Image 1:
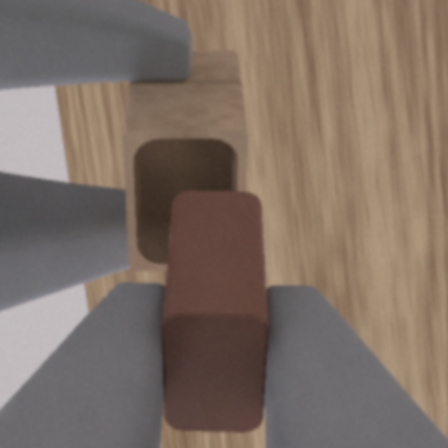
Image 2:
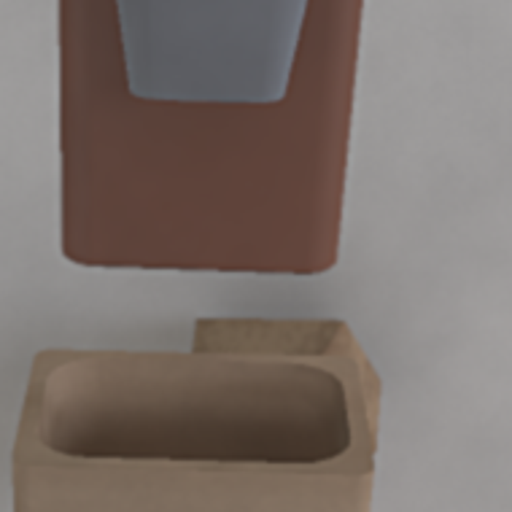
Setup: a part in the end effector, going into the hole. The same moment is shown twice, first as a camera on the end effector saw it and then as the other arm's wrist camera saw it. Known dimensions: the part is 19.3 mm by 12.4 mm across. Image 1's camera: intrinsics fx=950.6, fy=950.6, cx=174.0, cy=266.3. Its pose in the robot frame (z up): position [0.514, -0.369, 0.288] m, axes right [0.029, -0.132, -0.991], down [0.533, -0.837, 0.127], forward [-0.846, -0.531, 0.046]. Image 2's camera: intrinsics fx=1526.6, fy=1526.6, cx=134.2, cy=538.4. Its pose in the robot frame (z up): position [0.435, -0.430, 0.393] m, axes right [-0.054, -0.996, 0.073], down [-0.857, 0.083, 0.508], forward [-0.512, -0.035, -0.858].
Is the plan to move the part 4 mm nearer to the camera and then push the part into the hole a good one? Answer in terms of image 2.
Not yet. Tilt the part's back end 2° further from the camera, pivoting on its leading end. Then make that move, and slide it straight in.

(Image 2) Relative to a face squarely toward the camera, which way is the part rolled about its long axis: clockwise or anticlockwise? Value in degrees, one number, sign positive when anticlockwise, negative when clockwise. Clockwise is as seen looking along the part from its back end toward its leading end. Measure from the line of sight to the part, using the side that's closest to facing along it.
0
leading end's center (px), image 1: x=216, y=247
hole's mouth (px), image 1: x=185, y=204
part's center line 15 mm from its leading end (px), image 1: x=215, y=314
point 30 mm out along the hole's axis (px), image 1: x=186, y=329
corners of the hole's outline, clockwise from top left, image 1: x=132, y=138, x=239, y=138, x=234, y=263, x=137, y=264
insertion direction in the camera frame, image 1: [0.01, -0.58, 0.81]
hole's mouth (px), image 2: x=194, y=407
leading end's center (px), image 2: x=199, y=235
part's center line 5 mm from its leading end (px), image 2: x=202, y=168
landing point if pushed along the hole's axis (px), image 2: x=195, y=380
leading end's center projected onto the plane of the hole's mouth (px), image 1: x=214, y=204

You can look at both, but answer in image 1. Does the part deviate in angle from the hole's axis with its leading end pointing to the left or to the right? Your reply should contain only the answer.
right

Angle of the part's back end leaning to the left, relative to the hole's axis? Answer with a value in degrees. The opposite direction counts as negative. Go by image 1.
2
